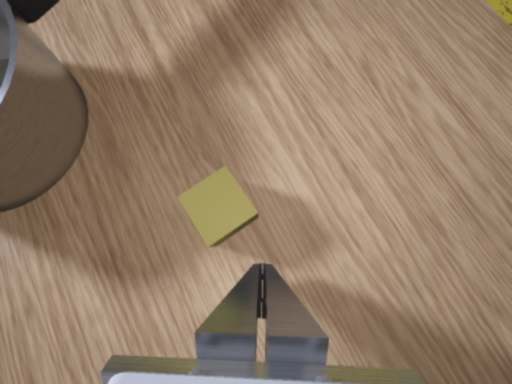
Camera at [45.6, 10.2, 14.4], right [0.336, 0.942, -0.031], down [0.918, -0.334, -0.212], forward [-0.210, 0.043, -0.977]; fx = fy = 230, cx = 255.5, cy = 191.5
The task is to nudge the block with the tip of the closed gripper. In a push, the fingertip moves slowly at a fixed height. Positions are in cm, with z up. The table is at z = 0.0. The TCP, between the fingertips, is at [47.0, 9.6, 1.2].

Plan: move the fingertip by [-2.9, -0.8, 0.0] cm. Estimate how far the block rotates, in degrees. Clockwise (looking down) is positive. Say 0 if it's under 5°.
0

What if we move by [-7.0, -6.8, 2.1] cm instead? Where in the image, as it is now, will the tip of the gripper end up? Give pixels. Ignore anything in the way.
[91, 187]

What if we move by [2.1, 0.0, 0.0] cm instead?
[276, 309]

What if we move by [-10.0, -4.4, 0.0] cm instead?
[142, 139]

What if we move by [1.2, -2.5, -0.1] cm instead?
[227, 308]

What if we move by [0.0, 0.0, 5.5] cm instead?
[262, 291]
